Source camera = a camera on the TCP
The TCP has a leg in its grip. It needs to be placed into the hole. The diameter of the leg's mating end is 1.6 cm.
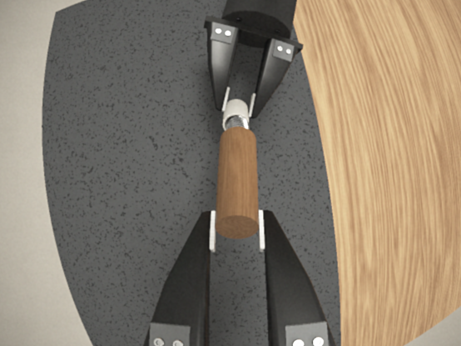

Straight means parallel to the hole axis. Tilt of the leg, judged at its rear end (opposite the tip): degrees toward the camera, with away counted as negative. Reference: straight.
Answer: -3°

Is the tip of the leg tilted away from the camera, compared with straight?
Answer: No

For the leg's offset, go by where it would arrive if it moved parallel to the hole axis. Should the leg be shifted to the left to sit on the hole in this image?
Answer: Yes
